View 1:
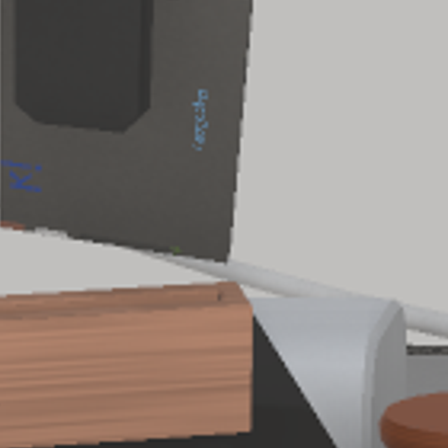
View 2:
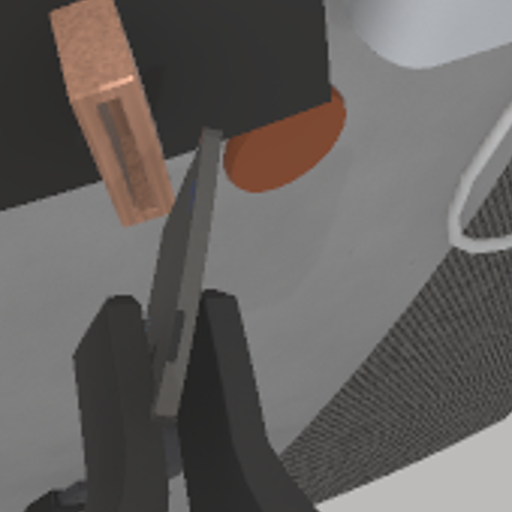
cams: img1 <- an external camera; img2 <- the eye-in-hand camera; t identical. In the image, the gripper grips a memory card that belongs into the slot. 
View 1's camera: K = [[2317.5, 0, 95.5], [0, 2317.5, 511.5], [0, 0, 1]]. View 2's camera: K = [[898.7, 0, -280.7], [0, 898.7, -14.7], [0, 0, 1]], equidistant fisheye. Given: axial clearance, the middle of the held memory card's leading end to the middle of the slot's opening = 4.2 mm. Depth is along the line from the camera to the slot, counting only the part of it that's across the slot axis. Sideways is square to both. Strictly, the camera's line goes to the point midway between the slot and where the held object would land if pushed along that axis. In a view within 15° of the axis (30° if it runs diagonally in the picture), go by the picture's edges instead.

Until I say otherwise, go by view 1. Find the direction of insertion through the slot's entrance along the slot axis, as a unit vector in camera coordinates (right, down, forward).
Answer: [0.01, 0.90, 0.43]
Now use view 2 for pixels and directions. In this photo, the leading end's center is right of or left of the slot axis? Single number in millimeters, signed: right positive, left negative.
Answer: 6.5
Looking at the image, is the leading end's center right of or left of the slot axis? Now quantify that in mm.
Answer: right, 6.5 mm
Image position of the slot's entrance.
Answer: (129, 161)
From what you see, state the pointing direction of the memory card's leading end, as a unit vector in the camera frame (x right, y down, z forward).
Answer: [0.40, -0.73, 0.56]
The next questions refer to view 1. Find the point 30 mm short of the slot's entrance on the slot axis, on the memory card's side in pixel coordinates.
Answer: (100, 6)
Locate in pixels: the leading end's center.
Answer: (114, 240)
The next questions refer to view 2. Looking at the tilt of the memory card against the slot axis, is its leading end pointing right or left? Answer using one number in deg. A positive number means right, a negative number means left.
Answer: 21
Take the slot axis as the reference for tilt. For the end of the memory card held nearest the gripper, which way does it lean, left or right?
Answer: left
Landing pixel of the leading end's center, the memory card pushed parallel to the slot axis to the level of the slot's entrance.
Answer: (182, 155)
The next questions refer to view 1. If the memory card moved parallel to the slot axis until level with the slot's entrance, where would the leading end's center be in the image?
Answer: (114, 279)
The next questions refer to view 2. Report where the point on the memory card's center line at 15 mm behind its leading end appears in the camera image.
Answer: (171, 299)
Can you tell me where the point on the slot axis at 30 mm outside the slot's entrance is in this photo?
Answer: (177, 392)
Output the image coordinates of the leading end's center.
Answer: (190, 183)
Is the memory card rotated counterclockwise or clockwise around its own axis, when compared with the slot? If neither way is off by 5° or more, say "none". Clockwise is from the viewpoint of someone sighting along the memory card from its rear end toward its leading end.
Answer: clockwise
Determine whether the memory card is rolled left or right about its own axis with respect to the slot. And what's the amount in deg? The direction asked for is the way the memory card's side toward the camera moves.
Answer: right, 21°
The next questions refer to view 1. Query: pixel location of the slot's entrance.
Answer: (102, 301)
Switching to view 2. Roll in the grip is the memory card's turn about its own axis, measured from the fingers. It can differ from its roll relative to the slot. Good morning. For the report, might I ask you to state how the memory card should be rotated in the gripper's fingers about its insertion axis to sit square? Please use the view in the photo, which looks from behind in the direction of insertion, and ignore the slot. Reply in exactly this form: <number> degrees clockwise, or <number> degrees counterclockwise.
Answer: 9 degrees clockwise
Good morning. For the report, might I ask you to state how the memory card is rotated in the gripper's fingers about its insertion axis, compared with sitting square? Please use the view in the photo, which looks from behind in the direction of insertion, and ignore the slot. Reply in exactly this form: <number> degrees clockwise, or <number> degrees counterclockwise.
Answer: 9 degrees counterclockwise
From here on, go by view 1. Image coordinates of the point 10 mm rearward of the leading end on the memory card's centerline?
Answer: (117, 162)
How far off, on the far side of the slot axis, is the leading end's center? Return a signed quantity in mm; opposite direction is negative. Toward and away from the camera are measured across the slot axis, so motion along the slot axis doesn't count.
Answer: 6.7
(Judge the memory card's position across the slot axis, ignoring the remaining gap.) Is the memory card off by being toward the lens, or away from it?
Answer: Away from the lens, 6.7 mm.
